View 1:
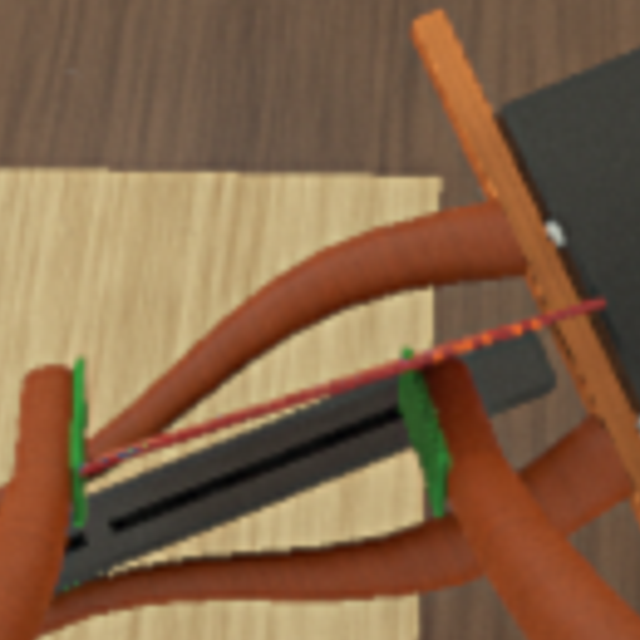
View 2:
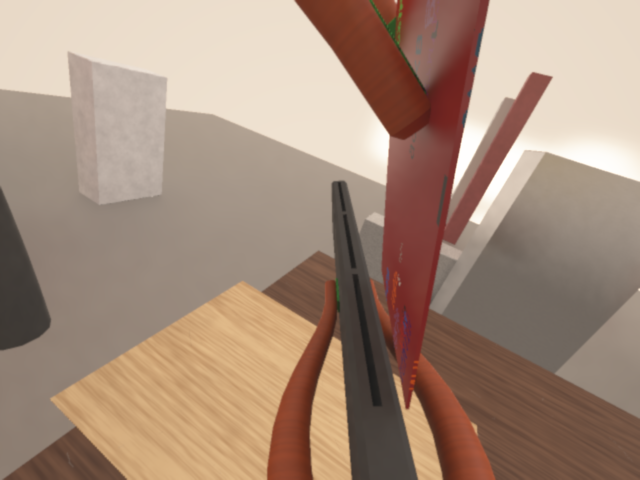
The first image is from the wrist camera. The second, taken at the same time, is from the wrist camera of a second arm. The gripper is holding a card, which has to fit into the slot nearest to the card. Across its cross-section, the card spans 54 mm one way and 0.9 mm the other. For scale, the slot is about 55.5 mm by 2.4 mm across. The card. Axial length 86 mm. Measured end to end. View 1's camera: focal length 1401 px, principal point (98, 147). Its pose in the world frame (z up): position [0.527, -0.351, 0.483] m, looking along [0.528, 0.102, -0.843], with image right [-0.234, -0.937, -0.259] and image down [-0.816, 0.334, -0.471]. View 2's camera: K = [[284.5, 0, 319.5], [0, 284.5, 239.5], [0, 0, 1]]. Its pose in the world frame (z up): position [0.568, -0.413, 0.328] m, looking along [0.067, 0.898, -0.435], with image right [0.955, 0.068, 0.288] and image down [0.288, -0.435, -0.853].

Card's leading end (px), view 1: (267, 403)
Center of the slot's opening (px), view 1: (272, 462)
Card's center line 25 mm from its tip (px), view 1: (282, 400)
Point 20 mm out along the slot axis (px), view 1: (276, 464)
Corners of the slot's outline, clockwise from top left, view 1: (107, 521), (432, 389), (439, 404), (112, 535)
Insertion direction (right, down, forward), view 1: [0.09, 0.21, 0.97]
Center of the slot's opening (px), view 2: (363, 323)
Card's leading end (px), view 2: (391, 322)
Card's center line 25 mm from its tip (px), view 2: (397, 262)
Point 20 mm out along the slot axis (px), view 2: (365, 276)
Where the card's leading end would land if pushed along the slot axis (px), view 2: (391, 329)
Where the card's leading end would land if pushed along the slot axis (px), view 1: (266, 404)
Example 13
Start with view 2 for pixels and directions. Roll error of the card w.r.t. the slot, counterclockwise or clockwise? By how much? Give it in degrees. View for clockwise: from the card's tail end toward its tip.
4° clockwise
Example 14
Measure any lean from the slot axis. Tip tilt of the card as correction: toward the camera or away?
As correction, the tip should be tilted 4° toward the camera.
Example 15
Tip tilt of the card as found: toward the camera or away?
As found, the tip is tilted 4° away from the camera.
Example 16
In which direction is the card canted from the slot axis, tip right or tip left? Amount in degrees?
1° right
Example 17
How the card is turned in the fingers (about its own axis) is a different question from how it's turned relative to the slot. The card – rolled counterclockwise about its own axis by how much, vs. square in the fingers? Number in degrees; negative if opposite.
16
